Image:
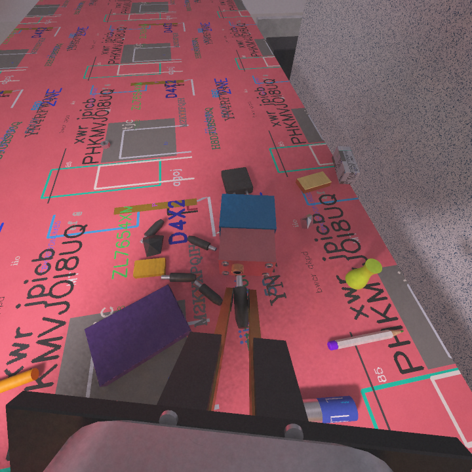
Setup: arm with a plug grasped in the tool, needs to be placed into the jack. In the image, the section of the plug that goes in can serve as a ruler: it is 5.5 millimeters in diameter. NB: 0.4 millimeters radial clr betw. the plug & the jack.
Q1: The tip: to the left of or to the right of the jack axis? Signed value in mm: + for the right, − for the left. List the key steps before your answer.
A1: Tip at (238, 275), jack at (237, 272)
Gap along the axis ≈ 4.4 mm
Pushed straight in, it lands at (238, 270)
Its miss has a component of 1.5 px to the right
Scale that way ≈ 1.17 px/mm
Offset = 1.5 / 1.17 = 1.3 mm
=> 1.3
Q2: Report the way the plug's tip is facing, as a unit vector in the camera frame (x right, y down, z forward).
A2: [-0.07, -0.85, 0.52]
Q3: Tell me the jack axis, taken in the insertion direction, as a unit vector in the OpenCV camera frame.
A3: [0.03, -0.85, 0.52]
